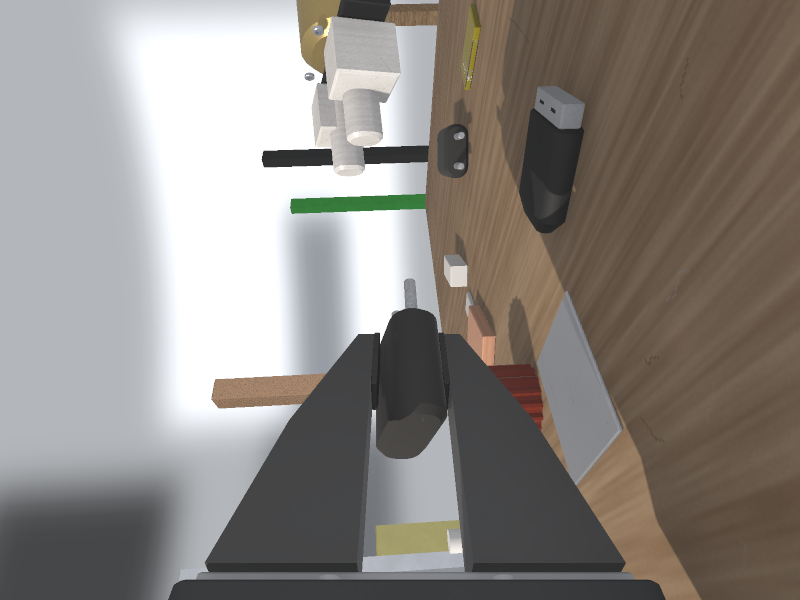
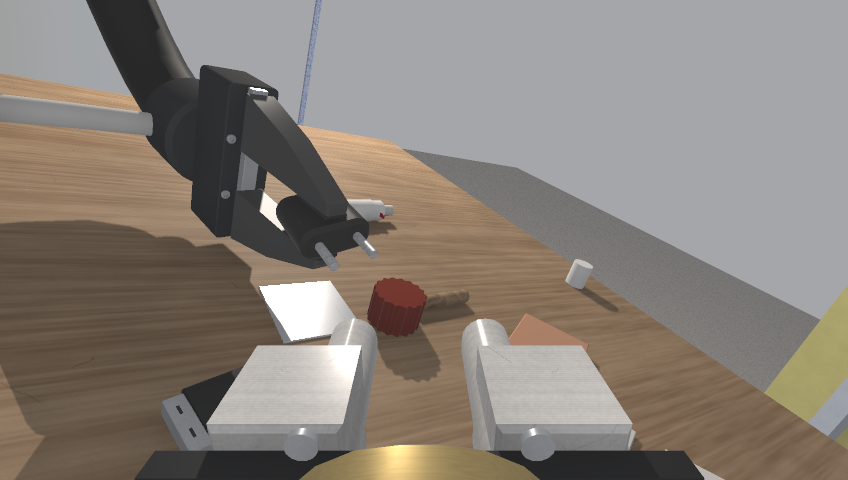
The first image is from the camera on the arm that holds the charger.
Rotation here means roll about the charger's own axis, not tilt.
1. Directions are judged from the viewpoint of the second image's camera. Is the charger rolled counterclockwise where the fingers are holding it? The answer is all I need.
yes
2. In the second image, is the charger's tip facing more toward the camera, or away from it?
toward
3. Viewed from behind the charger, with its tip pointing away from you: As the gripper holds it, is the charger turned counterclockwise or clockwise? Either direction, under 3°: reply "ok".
clockwise
